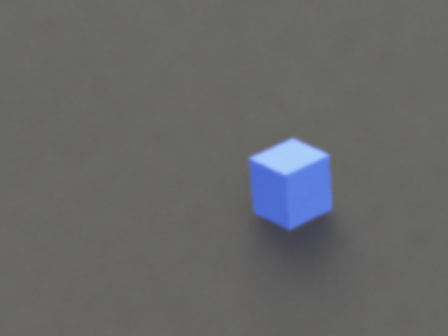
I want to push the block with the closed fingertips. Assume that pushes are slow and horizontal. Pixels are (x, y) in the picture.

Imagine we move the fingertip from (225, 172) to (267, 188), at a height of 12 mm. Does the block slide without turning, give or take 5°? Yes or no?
No
